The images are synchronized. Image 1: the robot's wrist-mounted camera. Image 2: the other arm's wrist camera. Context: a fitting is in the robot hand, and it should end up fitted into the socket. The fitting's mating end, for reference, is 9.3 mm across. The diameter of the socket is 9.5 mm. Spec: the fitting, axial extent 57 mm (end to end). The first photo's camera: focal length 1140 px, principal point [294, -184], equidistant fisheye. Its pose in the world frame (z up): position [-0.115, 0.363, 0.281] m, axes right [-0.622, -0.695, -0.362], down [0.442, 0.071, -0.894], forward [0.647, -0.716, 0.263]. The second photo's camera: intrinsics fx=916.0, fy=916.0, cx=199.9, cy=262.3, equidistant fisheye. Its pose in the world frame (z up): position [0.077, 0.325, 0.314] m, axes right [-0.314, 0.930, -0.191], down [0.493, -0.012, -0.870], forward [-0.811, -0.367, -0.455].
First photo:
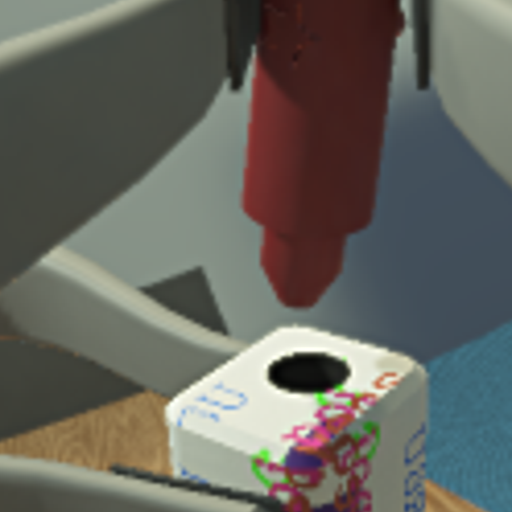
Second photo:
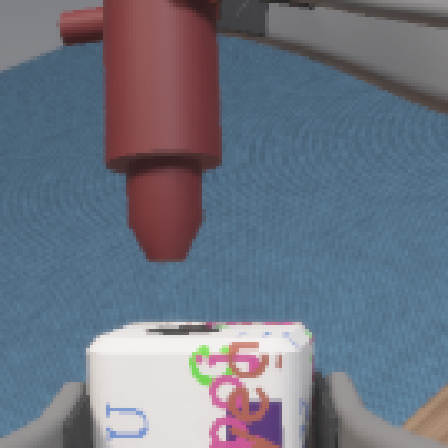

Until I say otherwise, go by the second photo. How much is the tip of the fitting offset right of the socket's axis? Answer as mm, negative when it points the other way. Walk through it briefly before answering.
Tip at [166, 261], socket at [183, 330]
Gap along the axis ≈ 8.7 mm
Pushed straight in, it lands at [168, 331]
Its miss has a component of 14.9 px left
Scale that way ≈ 8.11 px/mm
Offset = 14.9 / 8.11 = 1.8 mm
Answer: -1.8
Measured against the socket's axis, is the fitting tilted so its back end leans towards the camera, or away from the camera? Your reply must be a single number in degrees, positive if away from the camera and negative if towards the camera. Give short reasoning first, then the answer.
If it were straight, the fitting would be seen about 88° from end-on
It's seen about 96° from end-on
Its back end leans 96 - 88 = 8° away from the camera, so its tip points towards the camera
Answer: 8
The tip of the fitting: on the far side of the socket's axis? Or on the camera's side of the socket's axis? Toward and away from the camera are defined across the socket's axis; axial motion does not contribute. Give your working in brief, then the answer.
The second photo: tip at [166, 261], socket at [183, 330]
The first photo: tip at [297, 299], socket at [308, 372]
Let g be the gap along the axis, d the offset away from the second photo's camera, and s the offset to the right in the second photo
s ≈ -1.8 mm
In the second photo it looks 8.4 mm out along the axis: 0.99 g + 0.11 d = 8.4
In the first photo it looks -0.9 mm across the axis (right is positive): 0.93 d - 0.37 s = -0.9
Solving: g = 8.7 mm, d = -1.7 mm
Answer: Camera's side
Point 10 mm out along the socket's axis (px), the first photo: [305, 298]
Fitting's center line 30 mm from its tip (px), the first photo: [324, 56]
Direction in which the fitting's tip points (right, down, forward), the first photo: [-0.09, 0.99, 0.11]
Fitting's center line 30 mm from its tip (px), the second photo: [160, 28]
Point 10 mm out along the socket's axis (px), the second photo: [181, 249]
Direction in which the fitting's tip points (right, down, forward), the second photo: [0.03, 0.99, -0.11]
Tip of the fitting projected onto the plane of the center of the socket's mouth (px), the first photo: [300, 362]
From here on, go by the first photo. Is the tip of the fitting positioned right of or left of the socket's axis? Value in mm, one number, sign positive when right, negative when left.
-0.9
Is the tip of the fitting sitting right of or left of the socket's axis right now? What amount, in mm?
Left, 0.9 mm
